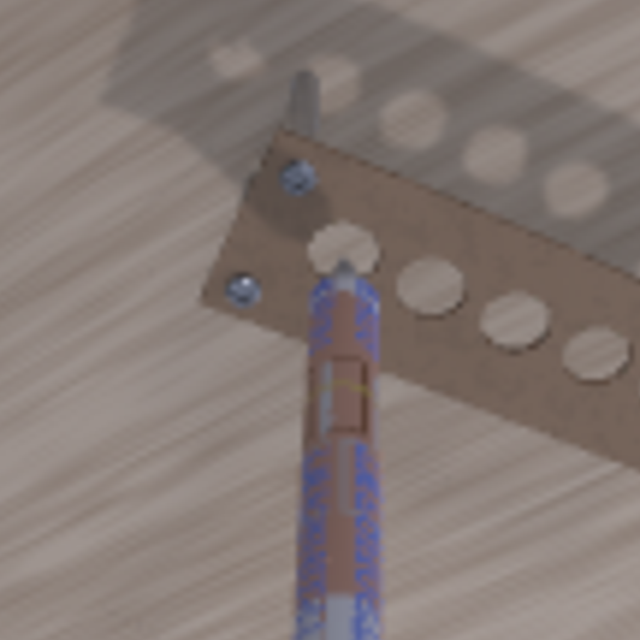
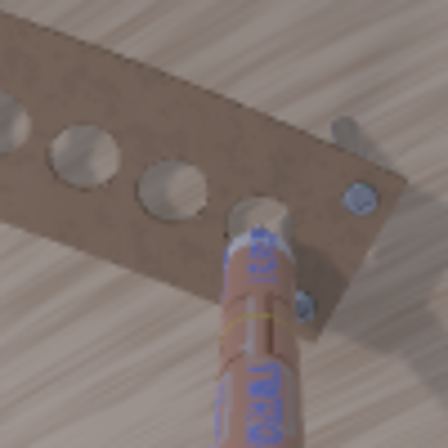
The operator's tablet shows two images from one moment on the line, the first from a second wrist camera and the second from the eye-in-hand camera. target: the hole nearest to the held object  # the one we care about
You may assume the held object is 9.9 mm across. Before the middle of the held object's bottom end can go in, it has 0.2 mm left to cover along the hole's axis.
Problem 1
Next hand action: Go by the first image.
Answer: It's lined up and straight, so push it straight in.
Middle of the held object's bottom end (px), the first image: (344, 257)
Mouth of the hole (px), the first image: (343, 255)
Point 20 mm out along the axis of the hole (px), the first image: (341, 326)
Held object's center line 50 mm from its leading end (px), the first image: (340, 463)
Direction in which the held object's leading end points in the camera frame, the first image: [-0.01, -0.69, 0.72]
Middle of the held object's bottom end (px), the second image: (258, 226)
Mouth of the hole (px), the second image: (260, 228)
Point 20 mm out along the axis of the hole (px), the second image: (260, 284)
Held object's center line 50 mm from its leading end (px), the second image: (259, 391)
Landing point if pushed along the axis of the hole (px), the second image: (258, 226)
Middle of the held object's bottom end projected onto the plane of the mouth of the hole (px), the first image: (344, 257)
